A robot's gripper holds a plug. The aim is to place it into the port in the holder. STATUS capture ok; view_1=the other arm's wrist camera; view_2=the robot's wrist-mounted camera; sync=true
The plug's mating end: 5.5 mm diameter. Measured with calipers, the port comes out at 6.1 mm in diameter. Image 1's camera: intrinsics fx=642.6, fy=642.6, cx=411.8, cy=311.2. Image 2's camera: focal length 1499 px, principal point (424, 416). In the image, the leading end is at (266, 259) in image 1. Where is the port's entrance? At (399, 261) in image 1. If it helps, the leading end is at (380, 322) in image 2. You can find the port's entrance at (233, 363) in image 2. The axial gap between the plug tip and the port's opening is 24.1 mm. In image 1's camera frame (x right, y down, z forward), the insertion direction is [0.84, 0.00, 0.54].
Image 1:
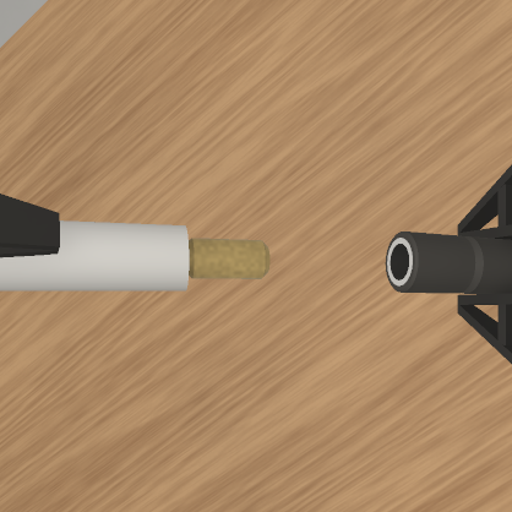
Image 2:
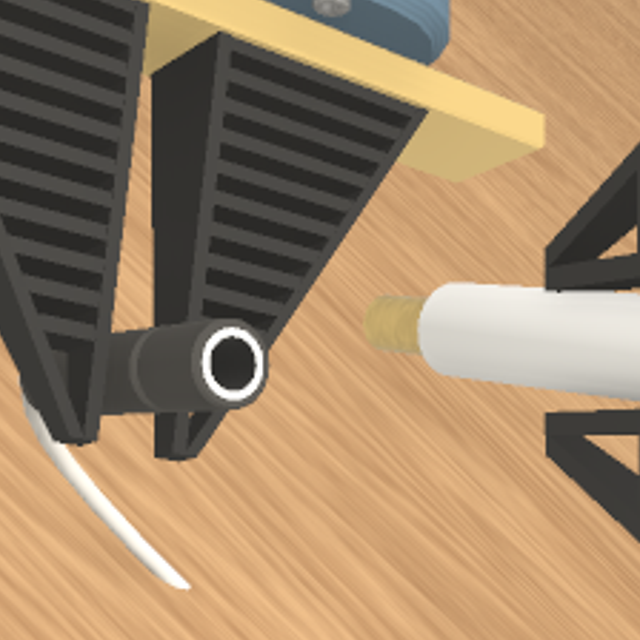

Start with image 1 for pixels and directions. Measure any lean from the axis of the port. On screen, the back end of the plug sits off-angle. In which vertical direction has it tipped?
Down
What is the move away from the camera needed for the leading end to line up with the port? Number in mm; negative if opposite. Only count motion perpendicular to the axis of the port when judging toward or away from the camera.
3
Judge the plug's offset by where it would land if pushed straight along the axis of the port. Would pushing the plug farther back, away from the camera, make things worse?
No
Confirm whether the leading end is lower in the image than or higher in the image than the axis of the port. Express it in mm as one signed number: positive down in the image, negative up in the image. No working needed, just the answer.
1
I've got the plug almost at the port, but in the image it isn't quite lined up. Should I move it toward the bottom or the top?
top
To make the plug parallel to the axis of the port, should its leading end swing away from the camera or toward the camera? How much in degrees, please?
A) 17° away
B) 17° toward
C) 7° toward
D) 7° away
D
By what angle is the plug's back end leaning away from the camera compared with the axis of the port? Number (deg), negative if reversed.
7
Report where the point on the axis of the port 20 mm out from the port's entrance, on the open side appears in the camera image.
(286, 256)
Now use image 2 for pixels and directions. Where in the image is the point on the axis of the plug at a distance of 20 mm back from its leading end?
(520, 336)
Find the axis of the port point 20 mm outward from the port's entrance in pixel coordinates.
(343, 354)
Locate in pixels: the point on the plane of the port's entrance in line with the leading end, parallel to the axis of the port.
(243, 336)
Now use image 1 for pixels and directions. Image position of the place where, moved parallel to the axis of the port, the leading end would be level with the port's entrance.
(410, 266)
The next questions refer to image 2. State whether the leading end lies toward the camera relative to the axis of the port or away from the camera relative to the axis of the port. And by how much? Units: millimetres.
Away, 2 mm
